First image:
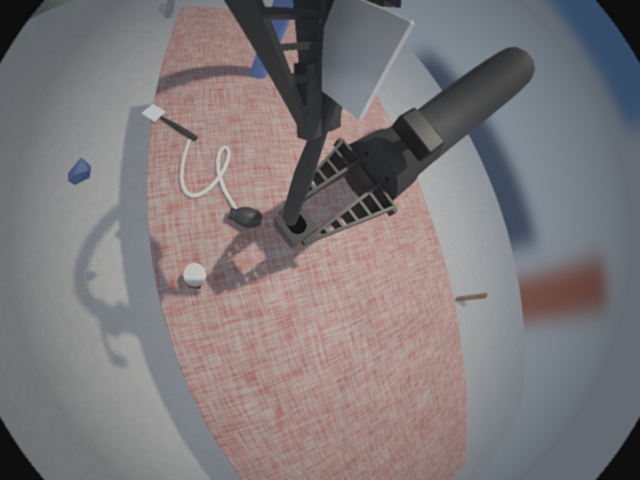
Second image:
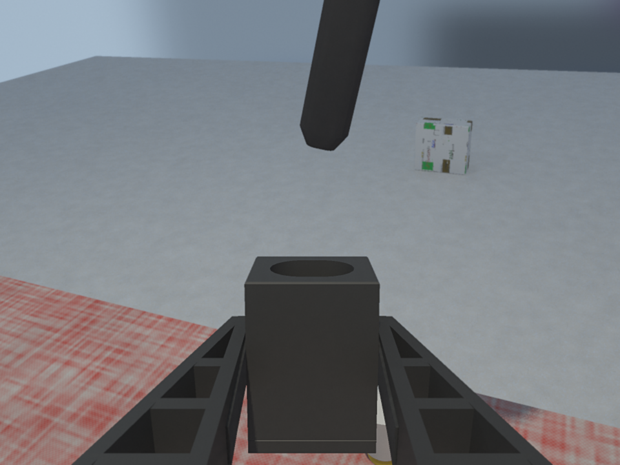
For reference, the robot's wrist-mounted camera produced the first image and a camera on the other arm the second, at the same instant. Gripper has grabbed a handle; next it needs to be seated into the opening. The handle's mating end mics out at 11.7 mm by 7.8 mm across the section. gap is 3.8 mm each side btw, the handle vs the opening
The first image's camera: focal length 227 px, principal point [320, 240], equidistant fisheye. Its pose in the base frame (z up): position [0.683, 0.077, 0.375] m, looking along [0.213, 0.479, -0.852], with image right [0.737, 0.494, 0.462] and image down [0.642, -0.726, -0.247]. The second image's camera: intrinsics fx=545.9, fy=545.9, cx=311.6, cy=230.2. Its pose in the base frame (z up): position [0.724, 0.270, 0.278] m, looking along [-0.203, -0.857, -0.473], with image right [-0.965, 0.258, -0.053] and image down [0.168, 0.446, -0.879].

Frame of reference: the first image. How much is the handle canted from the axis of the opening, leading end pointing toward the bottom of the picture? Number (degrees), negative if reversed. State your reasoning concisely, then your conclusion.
Leading end at [287, 221]
50 mm back along its center line: [304, 174]
If it were straight, that would be at [294, 201]
The difference has a component of 30.1 px toward the top of the picture
At about 1.86 px/mm, that's 30.1 / 1.86 = 16.2 mm
Its tail end leans asin(16.2 / 50) = 19° that way, so its leading end points toward the bottom of the picture
Final answer: 19
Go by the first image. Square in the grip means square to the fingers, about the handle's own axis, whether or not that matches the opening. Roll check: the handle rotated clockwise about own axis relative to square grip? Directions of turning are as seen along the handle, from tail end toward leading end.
Yes
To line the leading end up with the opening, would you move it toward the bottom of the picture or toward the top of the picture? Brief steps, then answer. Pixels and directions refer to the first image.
Leading end at [287, 221], opening at [296, 223]
Gap along the axis ≈ 27.5 mm
Pushed straight in, it lands at [285, 227]
Its miss has a component of 5.0 px toward the bottom of the picture
Scale that way ≈ 1.2 px/mm
Offset = 5.0 / 1.2 = 4.2 mm
Final answer: Up
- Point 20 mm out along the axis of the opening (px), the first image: [298, 218]
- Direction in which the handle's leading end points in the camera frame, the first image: [-0.28, 0.42, 0.86]
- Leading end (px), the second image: [320, 146]
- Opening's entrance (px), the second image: [312, 268]
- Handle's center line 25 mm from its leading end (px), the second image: [343, 37]
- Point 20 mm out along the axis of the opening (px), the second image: [312, 181]
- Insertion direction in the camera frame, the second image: [0.00, 0.98, 0.18]
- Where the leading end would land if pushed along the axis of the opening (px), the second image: [320, 258]
